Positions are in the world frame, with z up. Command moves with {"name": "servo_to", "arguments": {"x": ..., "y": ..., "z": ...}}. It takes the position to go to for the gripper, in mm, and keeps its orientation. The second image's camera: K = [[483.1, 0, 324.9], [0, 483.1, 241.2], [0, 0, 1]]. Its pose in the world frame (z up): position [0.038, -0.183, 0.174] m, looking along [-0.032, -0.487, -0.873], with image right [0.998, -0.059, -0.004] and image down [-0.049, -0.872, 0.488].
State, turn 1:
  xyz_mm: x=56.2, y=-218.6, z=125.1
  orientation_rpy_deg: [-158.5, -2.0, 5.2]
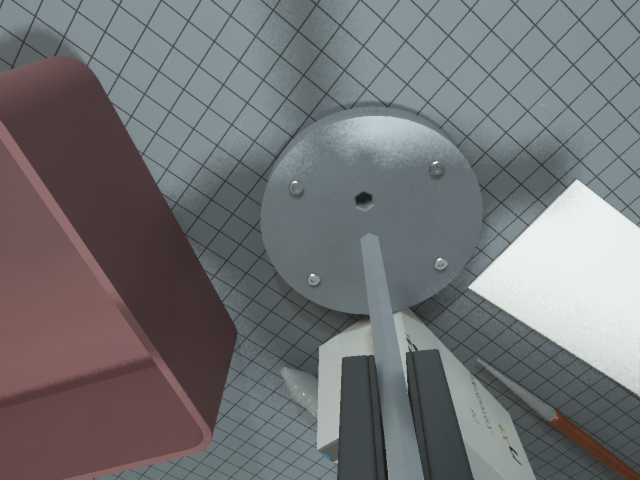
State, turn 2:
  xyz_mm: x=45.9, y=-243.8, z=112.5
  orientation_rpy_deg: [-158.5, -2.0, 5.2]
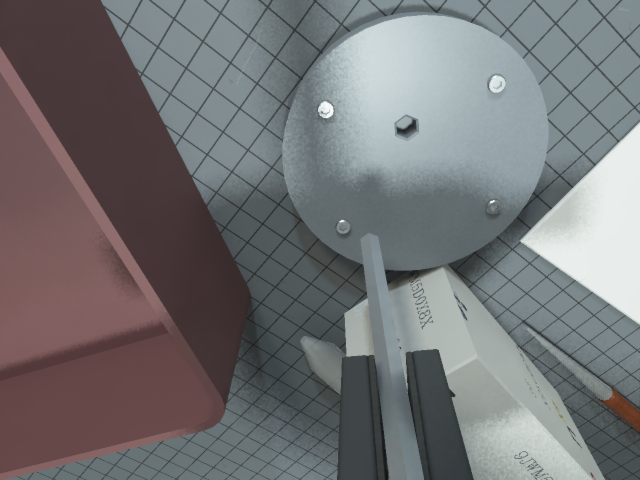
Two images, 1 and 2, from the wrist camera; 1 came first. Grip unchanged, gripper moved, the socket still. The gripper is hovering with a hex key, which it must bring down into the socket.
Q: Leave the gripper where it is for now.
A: {"name": "servo_to", "arguments": {"x": 45.9, "y": -243.8, "z": 112.5}}
